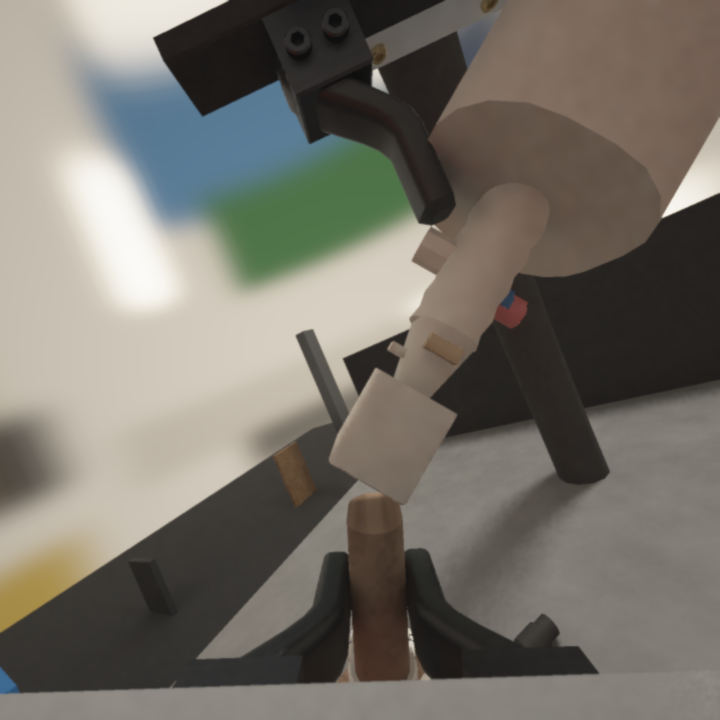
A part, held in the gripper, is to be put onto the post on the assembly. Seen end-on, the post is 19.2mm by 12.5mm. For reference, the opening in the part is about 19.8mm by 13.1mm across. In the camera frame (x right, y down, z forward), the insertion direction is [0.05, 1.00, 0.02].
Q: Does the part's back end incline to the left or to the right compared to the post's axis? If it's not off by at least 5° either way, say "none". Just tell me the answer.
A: right

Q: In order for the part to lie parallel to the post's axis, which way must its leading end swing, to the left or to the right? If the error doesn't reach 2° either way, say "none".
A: right

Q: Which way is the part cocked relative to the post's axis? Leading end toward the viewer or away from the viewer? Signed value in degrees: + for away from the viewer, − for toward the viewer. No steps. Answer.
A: -2

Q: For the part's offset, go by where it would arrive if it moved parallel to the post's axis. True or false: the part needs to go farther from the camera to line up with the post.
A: True

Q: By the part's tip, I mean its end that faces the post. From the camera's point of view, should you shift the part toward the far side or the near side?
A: The far side
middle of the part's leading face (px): (366, 464)
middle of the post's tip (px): (374, 510)
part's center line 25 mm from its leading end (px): (421, 369)
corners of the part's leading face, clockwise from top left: (337, 433), (393, 466), (406, 508), (327, 462)
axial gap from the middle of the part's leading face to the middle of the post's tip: 12 mm
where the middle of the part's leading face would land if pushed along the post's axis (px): (368, 515)
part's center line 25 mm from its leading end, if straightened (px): (360, 354)
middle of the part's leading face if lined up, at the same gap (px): (371, 461)
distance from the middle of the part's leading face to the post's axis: 2 mm
